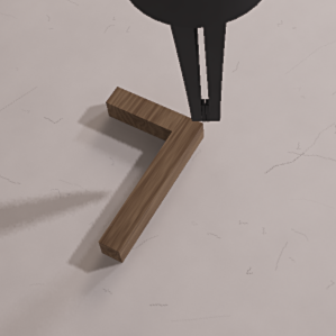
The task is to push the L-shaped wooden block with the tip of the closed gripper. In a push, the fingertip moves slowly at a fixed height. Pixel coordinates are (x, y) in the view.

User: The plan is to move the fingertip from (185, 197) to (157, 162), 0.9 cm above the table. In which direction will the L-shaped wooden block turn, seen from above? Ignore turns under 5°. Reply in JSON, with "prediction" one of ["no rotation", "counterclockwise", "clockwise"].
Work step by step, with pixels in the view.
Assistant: In the view, it goes mostly up.
The center of mass is at (151, 162).
The push's line passes through the center of mass.
Pushing up, through the center of mass, slides it with almost no turn.
Answer: {"prediction": "no rotation"}
